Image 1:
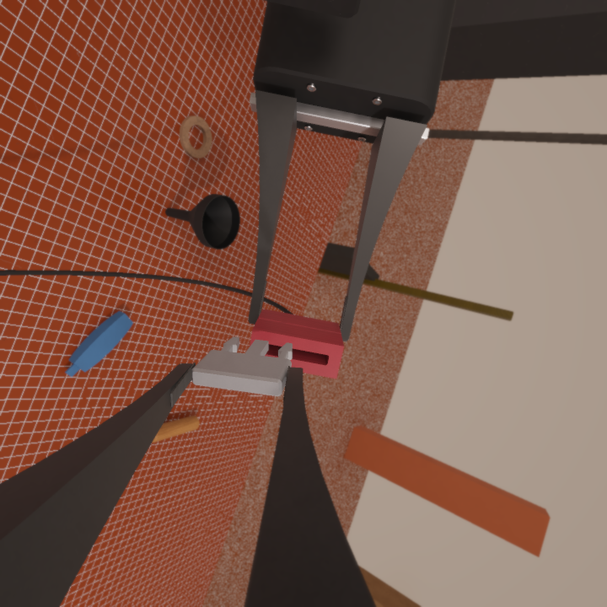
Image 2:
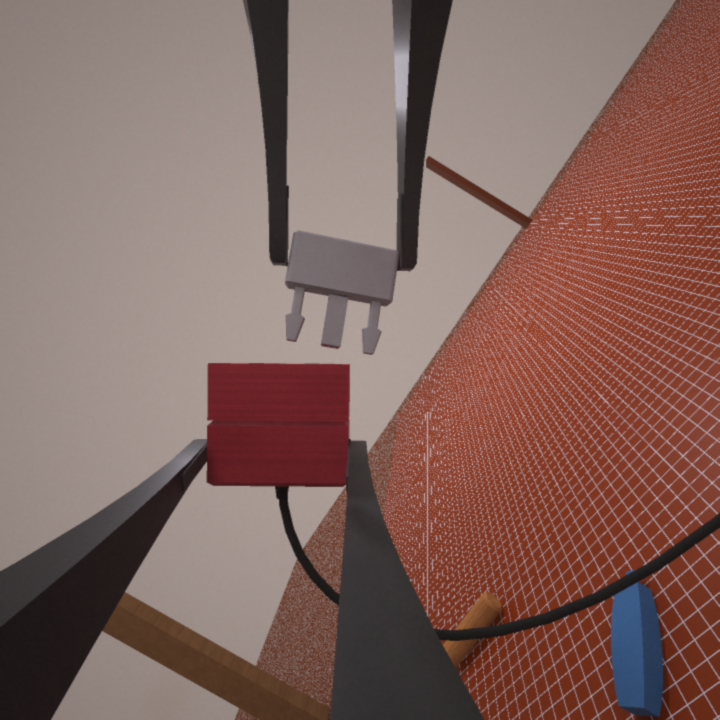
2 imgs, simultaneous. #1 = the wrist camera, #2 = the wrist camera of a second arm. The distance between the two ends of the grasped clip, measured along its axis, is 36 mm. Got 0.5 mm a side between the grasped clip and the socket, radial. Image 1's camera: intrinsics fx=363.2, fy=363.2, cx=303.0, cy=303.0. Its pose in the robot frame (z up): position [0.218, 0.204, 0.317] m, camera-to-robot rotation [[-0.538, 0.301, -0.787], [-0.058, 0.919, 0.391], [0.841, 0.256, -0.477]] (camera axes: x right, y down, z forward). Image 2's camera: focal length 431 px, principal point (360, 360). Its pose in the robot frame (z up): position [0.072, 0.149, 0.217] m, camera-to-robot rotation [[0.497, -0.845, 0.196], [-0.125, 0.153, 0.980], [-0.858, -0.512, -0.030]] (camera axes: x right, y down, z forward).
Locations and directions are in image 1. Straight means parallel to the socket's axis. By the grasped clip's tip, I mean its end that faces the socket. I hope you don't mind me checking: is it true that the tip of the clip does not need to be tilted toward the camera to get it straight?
Yes

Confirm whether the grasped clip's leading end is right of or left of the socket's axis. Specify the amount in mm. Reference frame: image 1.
Left, 16.6 mm

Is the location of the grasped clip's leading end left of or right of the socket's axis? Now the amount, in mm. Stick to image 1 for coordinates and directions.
Left, 16.6 mm

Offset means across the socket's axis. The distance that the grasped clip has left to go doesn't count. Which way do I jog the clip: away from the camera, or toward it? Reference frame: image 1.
away

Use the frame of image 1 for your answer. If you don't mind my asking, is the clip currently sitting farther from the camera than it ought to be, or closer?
closer

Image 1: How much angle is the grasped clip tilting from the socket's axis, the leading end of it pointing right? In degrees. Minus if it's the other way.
8

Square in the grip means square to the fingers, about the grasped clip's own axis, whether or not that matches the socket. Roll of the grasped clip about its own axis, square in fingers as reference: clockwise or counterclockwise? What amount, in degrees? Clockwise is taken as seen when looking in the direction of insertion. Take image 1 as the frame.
Clockwise, 1°

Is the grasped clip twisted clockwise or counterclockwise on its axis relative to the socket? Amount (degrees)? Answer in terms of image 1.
Counterclockwise, 8°

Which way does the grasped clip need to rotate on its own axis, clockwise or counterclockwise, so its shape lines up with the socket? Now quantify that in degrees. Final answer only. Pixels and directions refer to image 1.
Clockwise, 8°

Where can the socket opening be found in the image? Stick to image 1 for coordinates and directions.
(295, 354)

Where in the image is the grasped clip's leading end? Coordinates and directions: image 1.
(262, 344)

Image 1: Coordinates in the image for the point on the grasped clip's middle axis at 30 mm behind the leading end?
(240, 375)

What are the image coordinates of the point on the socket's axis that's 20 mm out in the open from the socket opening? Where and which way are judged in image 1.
(292, 371)

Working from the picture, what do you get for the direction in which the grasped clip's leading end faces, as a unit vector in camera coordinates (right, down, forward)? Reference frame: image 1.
[0.18, -0.31, 0.93]

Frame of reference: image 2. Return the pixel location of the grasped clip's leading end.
(330, 347)

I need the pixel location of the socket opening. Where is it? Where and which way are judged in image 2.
(283, 363)

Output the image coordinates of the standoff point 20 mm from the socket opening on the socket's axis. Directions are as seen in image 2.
(283, 305)

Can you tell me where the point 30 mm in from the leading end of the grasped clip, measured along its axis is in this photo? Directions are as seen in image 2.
(344, 260)

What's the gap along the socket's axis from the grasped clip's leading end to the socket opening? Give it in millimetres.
5.6 mm

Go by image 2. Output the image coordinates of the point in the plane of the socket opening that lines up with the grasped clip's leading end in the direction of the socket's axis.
(330, 364)

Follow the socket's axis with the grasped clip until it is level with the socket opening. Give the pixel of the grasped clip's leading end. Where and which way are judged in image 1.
(263, 340)

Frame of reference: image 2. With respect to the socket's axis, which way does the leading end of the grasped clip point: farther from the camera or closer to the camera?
Closer

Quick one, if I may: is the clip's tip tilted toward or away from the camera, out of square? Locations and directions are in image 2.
Toward
